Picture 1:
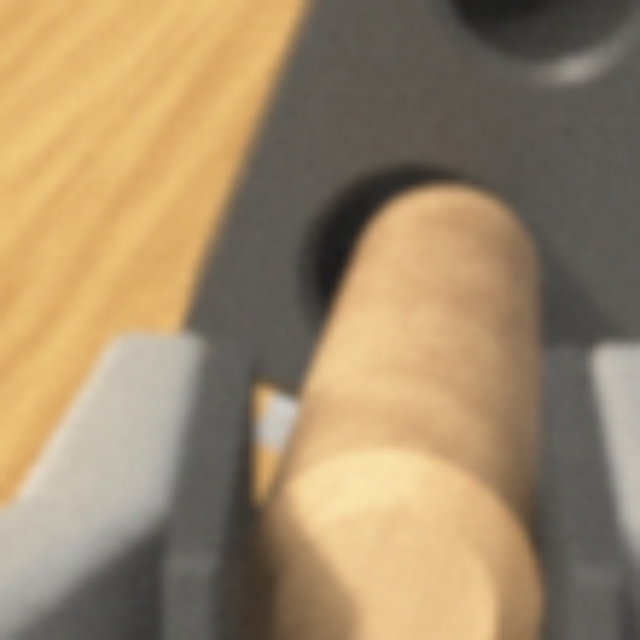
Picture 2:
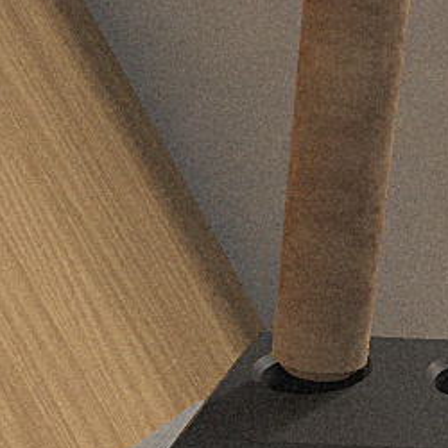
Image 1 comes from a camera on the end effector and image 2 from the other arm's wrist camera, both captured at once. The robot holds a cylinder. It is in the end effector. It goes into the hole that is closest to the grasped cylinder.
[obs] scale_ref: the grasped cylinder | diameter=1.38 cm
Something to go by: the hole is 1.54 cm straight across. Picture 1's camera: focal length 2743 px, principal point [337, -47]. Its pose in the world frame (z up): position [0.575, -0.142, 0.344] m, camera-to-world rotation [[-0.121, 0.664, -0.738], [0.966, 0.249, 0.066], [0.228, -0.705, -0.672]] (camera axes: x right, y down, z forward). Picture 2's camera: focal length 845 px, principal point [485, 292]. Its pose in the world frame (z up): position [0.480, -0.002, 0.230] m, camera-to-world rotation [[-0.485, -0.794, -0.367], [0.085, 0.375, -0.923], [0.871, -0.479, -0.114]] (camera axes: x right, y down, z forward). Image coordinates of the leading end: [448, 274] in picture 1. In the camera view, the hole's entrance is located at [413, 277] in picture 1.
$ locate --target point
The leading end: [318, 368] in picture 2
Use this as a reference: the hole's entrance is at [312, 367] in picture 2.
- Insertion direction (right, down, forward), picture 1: [0.03, -0.19, 0.98]

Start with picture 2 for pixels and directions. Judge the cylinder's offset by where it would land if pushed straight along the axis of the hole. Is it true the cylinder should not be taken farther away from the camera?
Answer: No

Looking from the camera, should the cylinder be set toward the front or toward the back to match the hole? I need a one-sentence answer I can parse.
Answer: It should be set toward the back.
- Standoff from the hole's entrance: 0.8 mm
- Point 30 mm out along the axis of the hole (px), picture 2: [304, 169]
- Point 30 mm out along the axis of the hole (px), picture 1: [412, 419]
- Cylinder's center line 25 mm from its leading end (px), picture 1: [436, 339]
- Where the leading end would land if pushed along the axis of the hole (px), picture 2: [318, 374]
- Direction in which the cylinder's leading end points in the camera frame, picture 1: [0.07, -0.06, 1.00]

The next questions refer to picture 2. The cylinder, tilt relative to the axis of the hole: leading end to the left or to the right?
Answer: Left

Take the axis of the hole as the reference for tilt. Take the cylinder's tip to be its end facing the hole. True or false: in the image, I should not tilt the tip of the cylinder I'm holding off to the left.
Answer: True

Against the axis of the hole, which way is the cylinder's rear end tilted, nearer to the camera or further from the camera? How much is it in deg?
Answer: 3.6° further

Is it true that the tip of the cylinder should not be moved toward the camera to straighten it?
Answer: Yes
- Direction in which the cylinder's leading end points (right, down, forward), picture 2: [-0.15, 0.96, 0.24]
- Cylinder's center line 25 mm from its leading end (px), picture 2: [336, 202]
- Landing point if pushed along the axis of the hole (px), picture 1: [448, 271]
